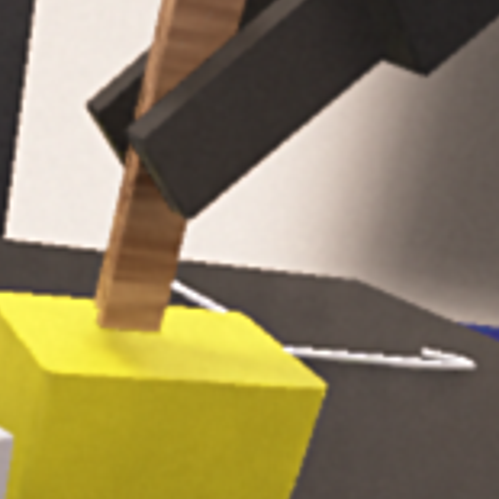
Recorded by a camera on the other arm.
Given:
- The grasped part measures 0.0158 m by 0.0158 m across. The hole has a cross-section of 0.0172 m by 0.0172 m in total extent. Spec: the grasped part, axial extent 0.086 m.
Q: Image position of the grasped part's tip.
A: [119, 318]

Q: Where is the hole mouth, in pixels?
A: [120, 319]

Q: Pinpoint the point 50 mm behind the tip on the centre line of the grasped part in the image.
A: [169, 101]

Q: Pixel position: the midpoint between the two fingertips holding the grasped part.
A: [134, 163]

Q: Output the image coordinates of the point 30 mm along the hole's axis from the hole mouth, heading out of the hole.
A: [148, 200]

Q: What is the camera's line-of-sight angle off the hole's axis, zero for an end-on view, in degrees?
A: 73°

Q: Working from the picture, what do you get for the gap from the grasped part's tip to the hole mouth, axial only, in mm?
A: 4 mm

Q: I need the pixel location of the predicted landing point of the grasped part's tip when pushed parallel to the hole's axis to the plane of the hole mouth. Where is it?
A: [115, 335]

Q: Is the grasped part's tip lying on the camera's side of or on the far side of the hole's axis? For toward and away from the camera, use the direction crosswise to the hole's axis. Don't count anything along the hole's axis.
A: Camera's side
